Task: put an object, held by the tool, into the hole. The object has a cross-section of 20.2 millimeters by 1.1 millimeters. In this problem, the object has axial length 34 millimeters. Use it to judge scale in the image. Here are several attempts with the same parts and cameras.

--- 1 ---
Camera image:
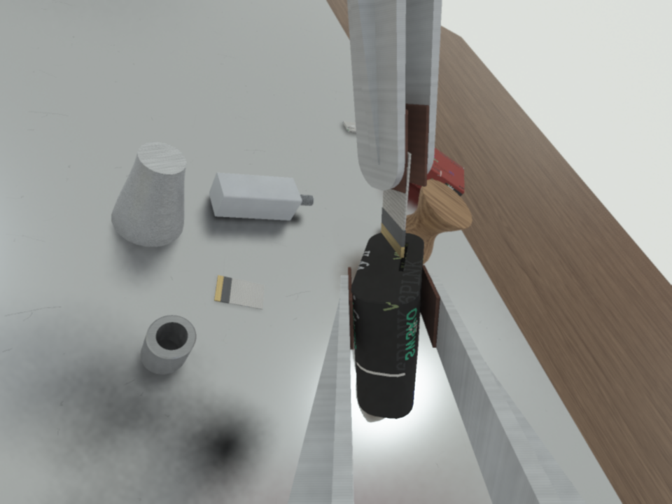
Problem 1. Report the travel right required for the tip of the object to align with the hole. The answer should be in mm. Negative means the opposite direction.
4.3
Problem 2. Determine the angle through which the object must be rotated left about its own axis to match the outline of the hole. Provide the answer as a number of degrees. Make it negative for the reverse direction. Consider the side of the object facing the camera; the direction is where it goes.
27
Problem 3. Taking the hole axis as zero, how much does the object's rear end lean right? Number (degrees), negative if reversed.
3
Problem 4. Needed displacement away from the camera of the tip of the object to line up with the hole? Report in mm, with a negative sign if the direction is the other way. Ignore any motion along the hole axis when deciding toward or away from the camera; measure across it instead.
1.8
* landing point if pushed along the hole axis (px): [391, 258]

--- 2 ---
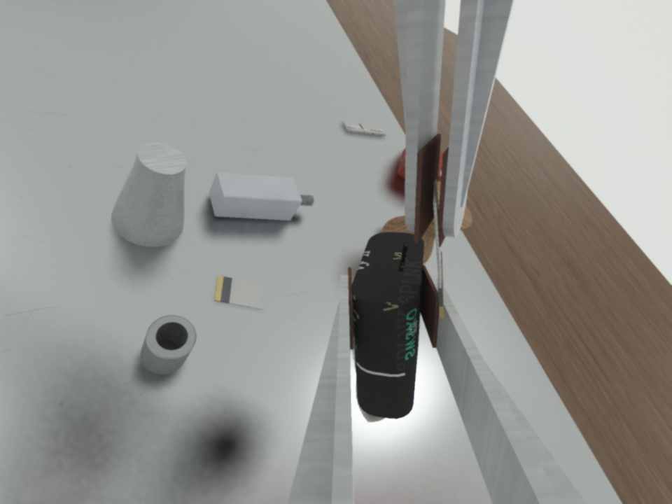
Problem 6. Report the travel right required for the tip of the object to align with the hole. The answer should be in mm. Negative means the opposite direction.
-12.9
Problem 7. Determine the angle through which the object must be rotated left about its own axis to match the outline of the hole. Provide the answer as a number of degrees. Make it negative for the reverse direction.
1
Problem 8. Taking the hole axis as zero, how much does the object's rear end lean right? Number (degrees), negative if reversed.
-7
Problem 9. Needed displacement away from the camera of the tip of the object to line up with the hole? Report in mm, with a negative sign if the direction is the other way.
23.8
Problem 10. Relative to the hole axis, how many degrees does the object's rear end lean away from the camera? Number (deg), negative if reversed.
0
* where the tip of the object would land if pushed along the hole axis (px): [441, 297]

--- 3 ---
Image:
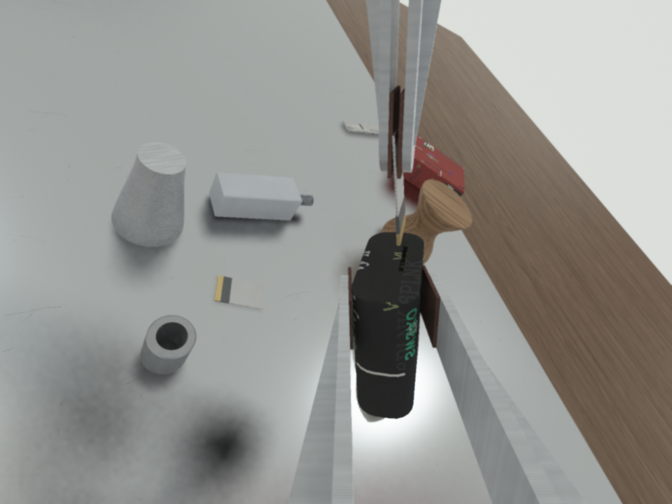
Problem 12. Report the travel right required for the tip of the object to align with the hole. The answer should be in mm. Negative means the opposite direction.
0.9
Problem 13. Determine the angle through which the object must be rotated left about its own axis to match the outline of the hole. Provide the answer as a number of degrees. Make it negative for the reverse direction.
0
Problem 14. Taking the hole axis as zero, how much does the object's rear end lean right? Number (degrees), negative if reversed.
-3
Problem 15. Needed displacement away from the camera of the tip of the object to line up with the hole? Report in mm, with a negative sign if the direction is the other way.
2.4
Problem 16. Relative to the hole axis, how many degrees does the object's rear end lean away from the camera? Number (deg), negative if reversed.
3
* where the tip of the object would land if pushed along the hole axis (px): [400, 259]

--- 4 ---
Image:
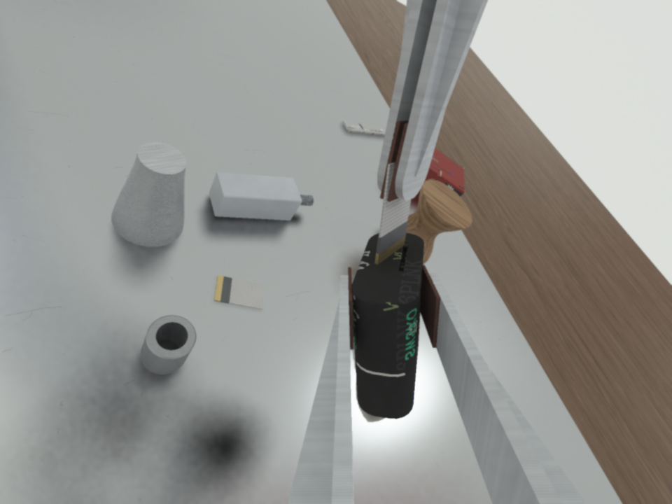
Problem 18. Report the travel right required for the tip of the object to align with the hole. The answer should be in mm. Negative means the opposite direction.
4.8
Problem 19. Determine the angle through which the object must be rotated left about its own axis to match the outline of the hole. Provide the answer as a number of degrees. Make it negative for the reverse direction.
-22
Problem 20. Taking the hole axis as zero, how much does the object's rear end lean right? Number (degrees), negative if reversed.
7
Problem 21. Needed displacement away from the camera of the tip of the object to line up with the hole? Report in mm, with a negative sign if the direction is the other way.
0.9
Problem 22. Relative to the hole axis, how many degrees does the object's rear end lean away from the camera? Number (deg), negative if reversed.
3
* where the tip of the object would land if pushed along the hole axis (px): [390, 256]

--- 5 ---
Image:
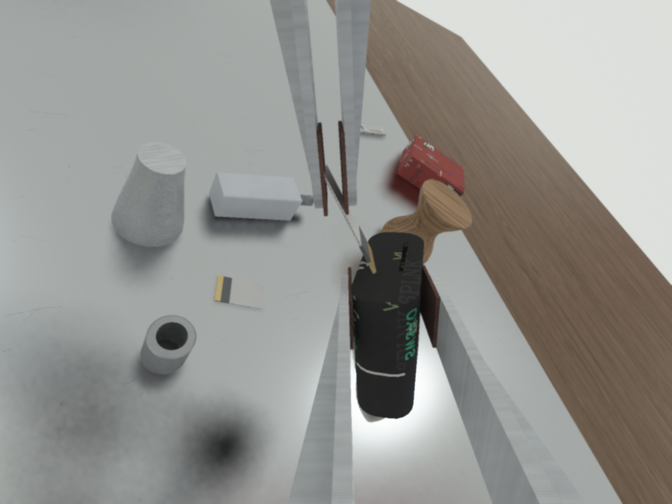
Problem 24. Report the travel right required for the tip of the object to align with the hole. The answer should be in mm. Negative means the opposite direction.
10.9
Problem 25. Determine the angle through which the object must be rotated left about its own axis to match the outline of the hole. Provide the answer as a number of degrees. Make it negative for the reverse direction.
16
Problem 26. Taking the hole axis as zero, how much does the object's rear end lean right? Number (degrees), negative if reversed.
-24
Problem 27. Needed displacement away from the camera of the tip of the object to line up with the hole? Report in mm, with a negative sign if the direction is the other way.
10.6
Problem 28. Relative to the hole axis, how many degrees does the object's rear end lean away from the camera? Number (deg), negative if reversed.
5
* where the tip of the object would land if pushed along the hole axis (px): [372, 271]

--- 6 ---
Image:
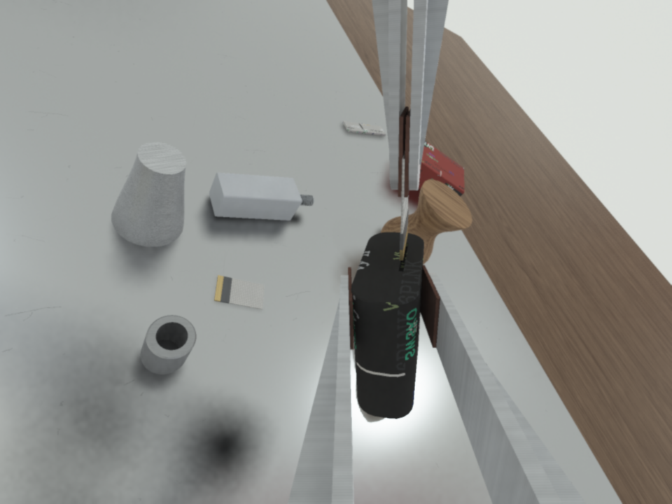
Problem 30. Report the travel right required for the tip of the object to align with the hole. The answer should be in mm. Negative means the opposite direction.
0.0
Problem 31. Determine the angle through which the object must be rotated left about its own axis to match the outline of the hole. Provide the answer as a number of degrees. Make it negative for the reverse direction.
0
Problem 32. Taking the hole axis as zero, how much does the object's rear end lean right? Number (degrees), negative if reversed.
0
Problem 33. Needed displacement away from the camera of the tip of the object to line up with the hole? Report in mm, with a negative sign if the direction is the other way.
0.0
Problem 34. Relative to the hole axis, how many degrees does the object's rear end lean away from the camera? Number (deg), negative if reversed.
0
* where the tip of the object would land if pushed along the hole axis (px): [403, 255]

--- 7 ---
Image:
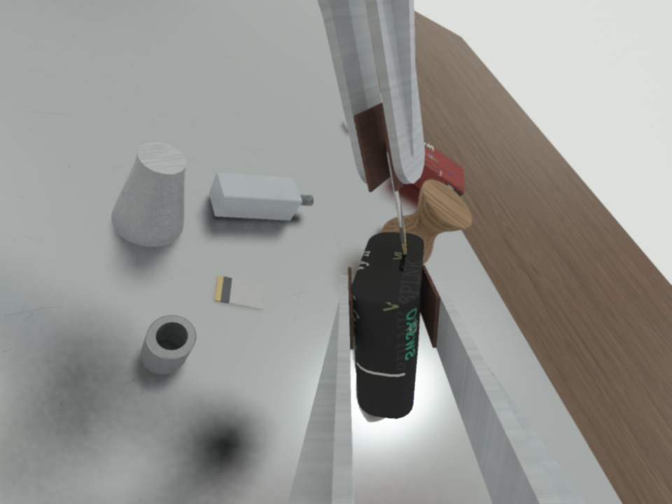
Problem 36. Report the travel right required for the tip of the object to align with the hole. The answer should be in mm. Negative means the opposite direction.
-0.1
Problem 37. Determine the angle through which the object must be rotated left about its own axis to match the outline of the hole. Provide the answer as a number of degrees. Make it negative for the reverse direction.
7
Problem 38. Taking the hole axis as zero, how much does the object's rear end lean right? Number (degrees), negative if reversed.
-10
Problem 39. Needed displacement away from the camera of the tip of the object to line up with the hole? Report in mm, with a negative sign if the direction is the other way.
0.1
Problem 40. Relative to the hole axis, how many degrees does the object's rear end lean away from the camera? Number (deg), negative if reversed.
1
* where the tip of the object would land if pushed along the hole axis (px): [403, 256]
